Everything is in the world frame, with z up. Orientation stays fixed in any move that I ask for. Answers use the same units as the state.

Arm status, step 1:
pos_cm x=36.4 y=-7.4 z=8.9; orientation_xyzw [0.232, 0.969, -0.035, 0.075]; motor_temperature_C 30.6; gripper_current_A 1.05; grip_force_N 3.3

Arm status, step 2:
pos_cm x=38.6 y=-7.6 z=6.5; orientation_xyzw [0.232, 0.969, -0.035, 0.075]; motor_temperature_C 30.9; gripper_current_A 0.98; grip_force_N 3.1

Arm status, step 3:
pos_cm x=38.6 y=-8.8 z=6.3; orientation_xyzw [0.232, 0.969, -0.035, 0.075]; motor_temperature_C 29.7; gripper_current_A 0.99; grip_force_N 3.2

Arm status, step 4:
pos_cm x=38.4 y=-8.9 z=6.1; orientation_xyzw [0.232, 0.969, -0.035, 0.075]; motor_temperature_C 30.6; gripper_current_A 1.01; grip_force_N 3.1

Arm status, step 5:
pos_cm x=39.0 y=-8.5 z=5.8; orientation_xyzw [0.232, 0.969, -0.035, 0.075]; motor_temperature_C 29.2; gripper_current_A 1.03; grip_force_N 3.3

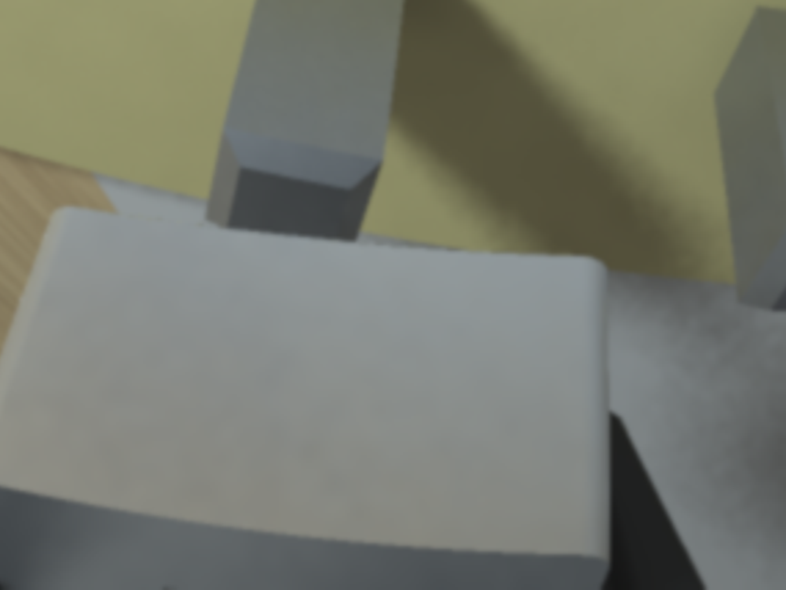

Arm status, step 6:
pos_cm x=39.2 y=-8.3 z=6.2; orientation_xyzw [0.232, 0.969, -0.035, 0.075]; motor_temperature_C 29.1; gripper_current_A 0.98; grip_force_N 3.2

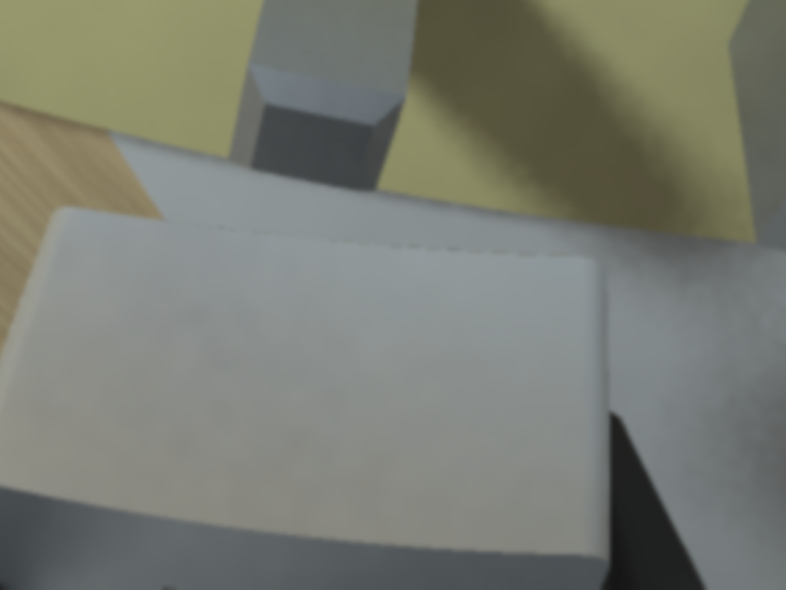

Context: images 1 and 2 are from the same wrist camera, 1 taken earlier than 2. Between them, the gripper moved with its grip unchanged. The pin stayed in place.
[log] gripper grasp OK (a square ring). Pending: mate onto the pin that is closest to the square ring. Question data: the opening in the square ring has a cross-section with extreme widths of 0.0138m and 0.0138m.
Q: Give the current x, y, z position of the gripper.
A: x=39.2 y=-8.3 z=6.2
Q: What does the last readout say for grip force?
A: 3.2 N
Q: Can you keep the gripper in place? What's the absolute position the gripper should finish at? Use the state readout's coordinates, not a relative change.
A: x=39.2 y=-8.3 z=6.2
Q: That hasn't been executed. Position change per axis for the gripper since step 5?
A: x=0.2 y=0.2 z=0.4
